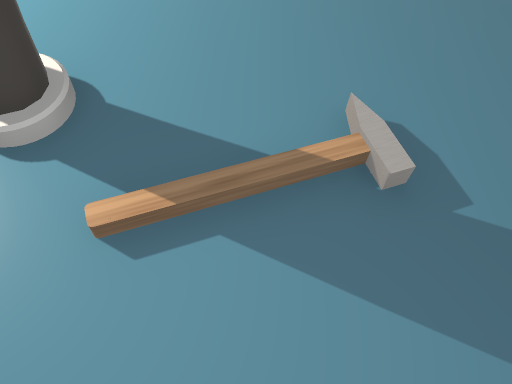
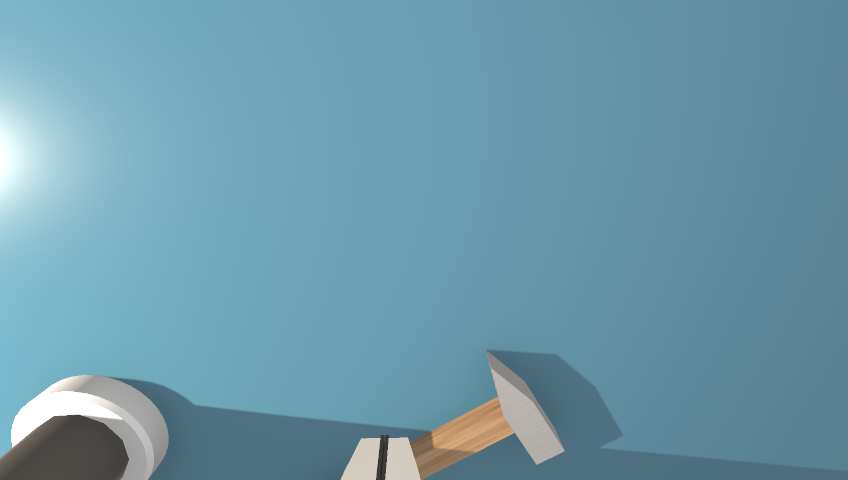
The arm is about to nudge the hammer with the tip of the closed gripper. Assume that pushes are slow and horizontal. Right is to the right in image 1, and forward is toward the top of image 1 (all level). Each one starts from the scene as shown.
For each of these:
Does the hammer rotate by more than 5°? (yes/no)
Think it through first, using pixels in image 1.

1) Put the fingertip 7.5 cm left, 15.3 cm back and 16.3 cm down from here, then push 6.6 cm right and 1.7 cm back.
Center of mass: (357, 150)
Path: (211, 159) to (300, 180)
Looking along the push, its line passes 3.9 cm right of the center of mass.
Pushing on the right turns it counterclockwise.
Answer: yes

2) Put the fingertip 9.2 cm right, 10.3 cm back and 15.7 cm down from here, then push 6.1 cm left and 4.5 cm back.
Center of mass: (357, 150)
Path: (419, 111) to (352, 153)
Looking along the push, its line passes 0.2 cm left of the center of mass.
That leaves almost no lever to turn it.
Answer: no

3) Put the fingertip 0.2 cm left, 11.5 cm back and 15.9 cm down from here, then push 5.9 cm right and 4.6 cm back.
Center of mass: (357, 150)
Path: (305, 120) to (388, 169)
Looking along the push, its line passes 0.2 cm right of the center of mass.
The fingertip meets that side 32° from head-on, so it slides along it, and the force ends up right of the center of mass.
That turns it counterclockwise.
Answer: yes

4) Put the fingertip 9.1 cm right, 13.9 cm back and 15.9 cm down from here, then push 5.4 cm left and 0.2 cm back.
Center of mass: (357, 150)
Path: (427, 148) to (359, 148)
Looking along the push, its line passes 0.1 cm right of the center of mass.
That leaves almost no lever to turn it.
Answer: no

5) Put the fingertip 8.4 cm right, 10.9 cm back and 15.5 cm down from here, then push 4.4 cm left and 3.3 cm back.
Center of mass: (357, 150)
Path: (411, 115) to (363, 145)
Looking along the push, its line passes 0.1 cm left of the center of mass.
That leaves almost no lever to turn it.
Answer: no
